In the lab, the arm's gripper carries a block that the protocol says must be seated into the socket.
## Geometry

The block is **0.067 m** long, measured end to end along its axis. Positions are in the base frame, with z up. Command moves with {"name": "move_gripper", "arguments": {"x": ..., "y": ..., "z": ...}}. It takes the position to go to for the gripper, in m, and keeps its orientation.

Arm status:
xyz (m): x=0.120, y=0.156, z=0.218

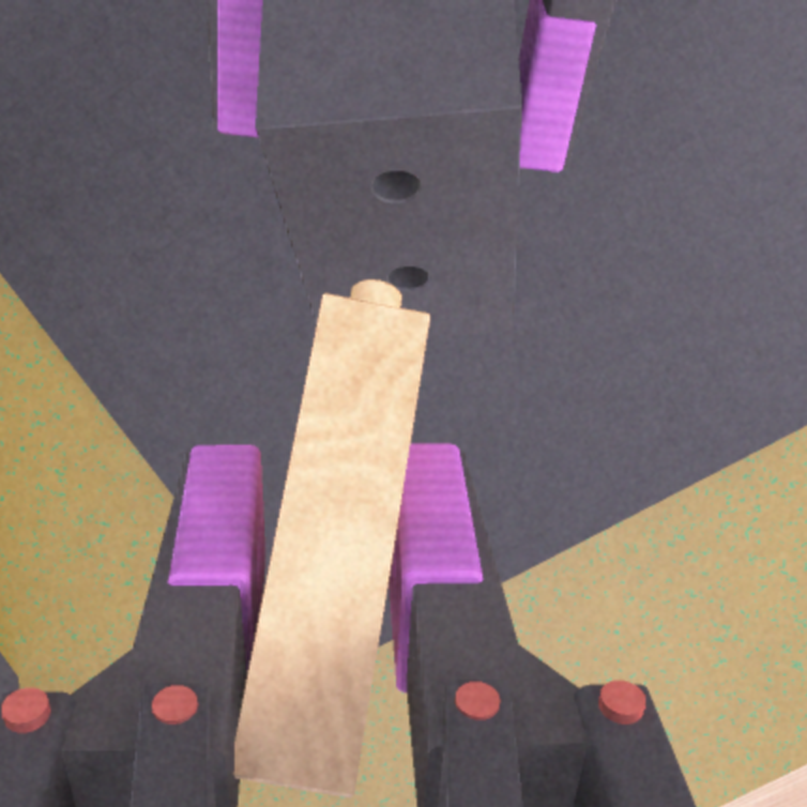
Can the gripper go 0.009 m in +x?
{"name": "move_gripper", "arguments": {"x": 0.129, "y": 0.156, "z": 0.218}}
